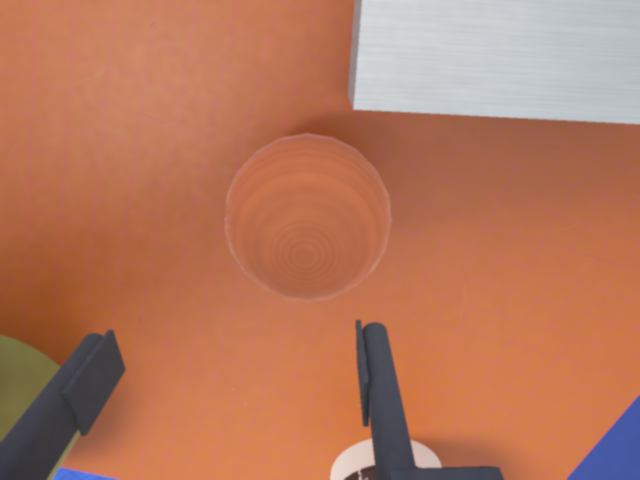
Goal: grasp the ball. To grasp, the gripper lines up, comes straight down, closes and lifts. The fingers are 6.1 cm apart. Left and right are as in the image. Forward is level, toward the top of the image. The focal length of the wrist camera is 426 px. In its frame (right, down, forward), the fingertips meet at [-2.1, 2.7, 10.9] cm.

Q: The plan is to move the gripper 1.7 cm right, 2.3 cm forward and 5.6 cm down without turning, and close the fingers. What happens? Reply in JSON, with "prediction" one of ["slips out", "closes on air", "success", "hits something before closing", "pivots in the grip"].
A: {"prediction": "success"}

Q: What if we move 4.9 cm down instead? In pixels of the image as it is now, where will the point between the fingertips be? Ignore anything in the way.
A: [262, 257]
